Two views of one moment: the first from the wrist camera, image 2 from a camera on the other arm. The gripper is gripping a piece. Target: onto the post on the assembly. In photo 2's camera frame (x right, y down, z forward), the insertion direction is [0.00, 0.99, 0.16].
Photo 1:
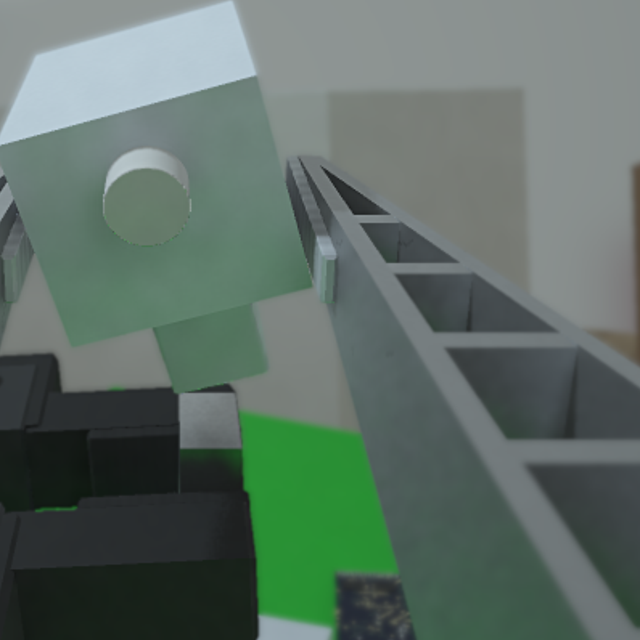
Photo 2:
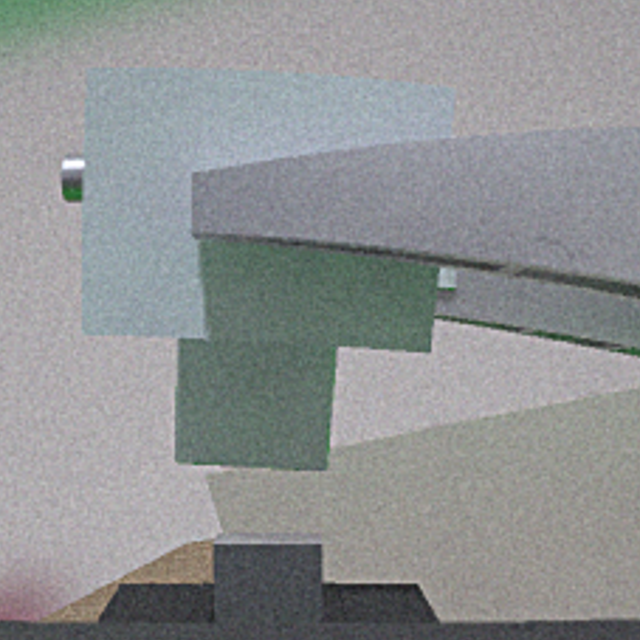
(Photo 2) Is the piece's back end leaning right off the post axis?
Yes
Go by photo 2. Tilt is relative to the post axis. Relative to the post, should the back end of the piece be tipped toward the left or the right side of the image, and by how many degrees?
Toward the left side, 3 degrees
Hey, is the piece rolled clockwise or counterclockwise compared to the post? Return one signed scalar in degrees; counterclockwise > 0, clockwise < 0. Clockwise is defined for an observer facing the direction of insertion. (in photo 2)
0
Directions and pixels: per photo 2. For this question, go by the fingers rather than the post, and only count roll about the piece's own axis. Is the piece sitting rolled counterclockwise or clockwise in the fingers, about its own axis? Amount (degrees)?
0°
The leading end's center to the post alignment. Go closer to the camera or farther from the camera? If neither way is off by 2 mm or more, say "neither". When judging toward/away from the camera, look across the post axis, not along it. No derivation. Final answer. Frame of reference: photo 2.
neither
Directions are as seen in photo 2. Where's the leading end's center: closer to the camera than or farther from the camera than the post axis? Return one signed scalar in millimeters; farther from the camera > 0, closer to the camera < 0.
1.3
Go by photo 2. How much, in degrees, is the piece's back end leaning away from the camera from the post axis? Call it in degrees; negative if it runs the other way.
-16
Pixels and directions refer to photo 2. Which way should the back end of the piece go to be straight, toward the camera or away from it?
Away from the camera, by 16°.
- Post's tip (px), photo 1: (209, 419)
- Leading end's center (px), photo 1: (218, 346)
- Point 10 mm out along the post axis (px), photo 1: (210, 354)
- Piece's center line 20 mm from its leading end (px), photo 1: (177, 217)
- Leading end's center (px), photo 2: (252, 449)
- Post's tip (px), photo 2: (268, 538)
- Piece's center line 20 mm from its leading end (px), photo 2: (261, 276)
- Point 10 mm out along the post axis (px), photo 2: (268, 451)
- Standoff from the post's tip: 10.2 mm
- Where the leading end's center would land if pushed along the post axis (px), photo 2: (252, 536)
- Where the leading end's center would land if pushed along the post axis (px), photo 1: (217, 411)
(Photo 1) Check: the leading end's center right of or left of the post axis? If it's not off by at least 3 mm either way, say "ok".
ok
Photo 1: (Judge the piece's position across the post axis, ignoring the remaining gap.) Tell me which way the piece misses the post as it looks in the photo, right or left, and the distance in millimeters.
Right, 1.1 millimeters
